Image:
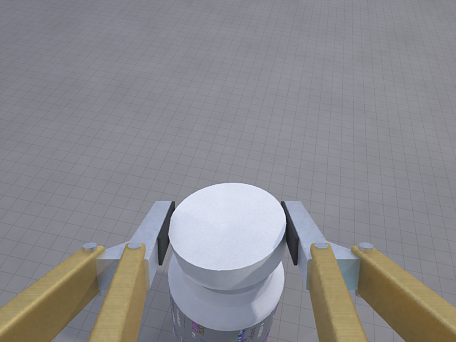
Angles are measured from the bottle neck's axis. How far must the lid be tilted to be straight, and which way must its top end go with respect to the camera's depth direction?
5 degrees, top end toward the camera
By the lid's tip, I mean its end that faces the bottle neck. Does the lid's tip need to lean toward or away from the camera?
It needs to lean away from the camera.
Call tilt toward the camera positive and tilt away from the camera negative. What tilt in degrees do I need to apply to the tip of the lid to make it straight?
-5°
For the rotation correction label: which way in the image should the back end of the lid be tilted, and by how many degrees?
Right, 9°
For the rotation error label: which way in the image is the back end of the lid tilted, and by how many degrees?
Left, 9°
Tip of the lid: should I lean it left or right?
Left.
